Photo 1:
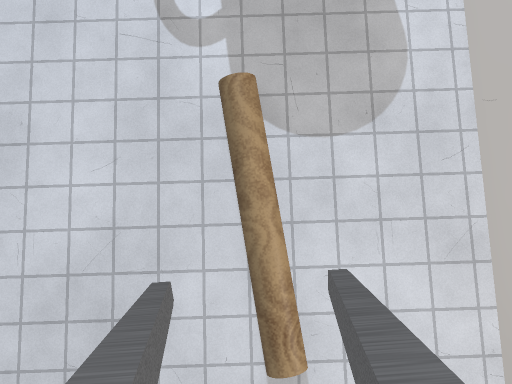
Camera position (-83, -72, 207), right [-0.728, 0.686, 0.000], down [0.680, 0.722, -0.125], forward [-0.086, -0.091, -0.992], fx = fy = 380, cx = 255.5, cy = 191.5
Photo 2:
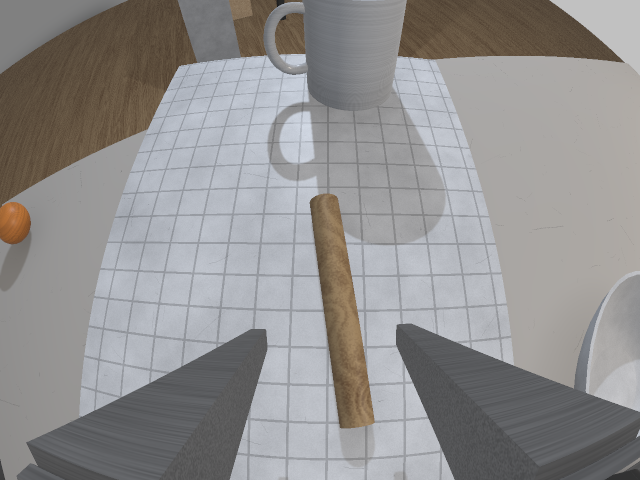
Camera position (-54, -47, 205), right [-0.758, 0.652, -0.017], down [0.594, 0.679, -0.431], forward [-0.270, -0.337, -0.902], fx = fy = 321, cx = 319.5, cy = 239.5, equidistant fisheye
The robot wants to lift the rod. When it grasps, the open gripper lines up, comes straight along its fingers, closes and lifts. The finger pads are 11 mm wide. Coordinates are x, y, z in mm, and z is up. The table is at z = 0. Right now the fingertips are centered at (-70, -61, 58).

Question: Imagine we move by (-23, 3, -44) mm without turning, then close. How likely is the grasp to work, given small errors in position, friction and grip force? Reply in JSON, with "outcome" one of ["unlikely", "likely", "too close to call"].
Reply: {"outcome": "too close to call"}
